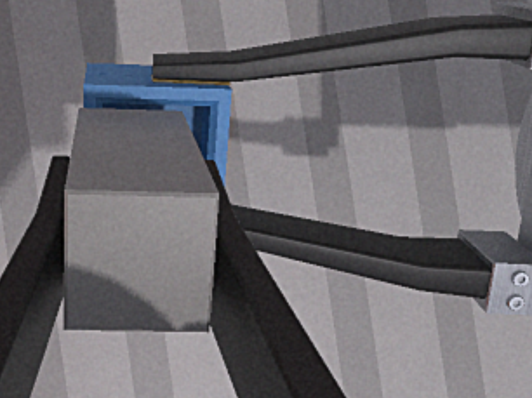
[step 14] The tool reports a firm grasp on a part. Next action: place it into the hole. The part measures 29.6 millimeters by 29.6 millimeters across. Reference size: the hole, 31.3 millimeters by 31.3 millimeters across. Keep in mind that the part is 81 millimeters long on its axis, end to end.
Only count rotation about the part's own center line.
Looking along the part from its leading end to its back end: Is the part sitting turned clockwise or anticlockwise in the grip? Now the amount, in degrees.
0 degrees
